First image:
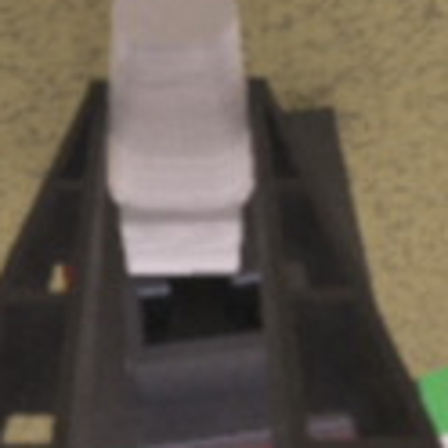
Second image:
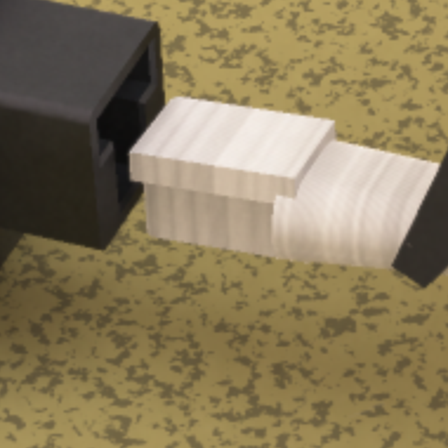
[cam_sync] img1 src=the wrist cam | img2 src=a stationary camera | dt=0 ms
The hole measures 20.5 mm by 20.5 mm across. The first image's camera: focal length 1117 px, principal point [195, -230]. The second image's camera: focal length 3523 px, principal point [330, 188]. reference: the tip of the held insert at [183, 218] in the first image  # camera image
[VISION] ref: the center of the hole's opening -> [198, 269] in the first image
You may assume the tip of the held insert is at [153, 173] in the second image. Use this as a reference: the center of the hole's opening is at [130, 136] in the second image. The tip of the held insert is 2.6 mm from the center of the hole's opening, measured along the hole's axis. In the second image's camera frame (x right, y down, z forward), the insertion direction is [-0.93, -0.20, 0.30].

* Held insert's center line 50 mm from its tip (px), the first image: [178, 103]
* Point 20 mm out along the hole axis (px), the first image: [200, 227]
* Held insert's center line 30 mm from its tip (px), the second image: [336, 203]
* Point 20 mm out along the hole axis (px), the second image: [251, 161]
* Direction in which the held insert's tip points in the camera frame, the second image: [-0.94, -0.15, 0.30]
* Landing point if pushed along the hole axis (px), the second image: [137, 170]
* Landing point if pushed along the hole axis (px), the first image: [183, 224]
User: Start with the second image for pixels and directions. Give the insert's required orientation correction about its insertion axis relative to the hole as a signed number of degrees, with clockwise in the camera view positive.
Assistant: -7°
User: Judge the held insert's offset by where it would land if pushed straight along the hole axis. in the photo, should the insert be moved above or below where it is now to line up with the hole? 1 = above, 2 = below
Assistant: 1
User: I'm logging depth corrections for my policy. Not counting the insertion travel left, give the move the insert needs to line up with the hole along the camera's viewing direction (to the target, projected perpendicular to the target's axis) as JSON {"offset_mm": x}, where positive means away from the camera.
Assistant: {"offset_mm": -6.4}
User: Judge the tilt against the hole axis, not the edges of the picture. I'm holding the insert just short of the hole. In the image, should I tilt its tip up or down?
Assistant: Up
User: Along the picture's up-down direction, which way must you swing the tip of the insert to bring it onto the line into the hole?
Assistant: Upward
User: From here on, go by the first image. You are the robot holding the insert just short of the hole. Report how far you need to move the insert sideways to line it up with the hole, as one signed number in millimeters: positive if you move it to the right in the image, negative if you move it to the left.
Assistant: +2.9 mm
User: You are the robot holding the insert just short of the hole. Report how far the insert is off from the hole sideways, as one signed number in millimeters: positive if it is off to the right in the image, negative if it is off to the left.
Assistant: -2.9 mm
